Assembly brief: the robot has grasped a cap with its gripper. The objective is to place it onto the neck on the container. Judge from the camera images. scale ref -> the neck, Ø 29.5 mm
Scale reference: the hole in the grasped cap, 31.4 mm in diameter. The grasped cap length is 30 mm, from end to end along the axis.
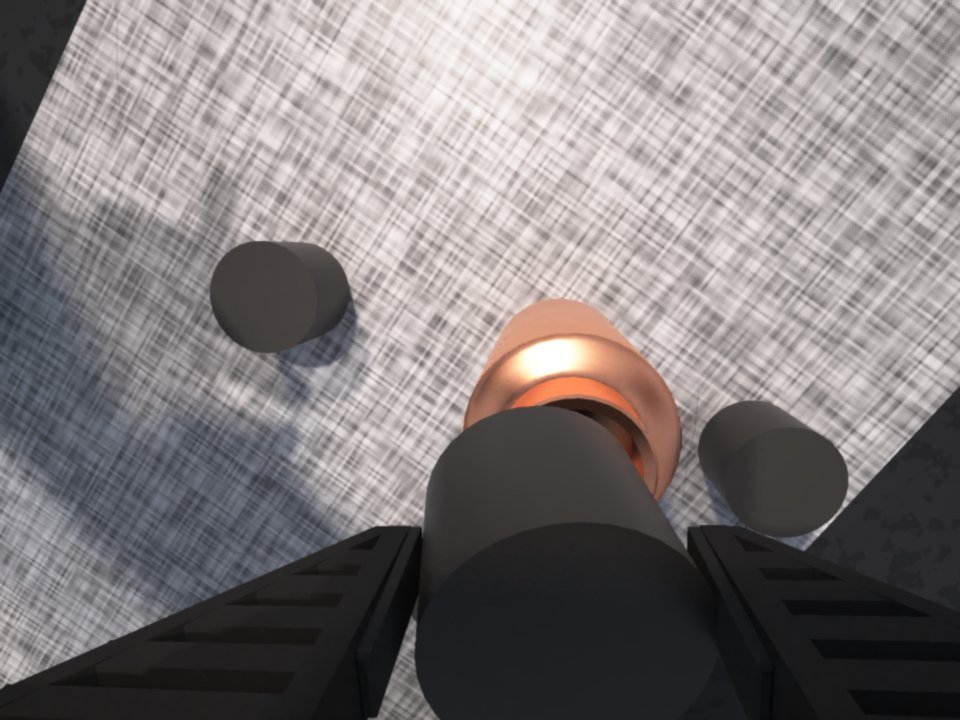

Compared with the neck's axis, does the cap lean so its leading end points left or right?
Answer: Left
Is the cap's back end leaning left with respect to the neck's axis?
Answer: No
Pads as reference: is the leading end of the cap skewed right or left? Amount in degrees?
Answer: Left, 8 degrees
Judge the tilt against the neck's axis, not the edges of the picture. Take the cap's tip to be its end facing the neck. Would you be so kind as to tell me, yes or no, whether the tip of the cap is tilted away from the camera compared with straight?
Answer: No
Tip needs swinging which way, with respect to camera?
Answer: Away from the camera.
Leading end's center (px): (531, 502)
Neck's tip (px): (575, 474)
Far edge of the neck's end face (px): (578, 546)
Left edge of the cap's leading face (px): (426, 513)
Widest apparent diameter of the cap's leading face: 212 px
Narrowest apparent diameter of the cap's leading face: 182 px
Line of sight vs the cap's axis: 34 degrees
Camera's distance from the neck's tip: 10.7 cm
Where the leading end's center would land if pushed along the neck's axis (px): (532, 477)
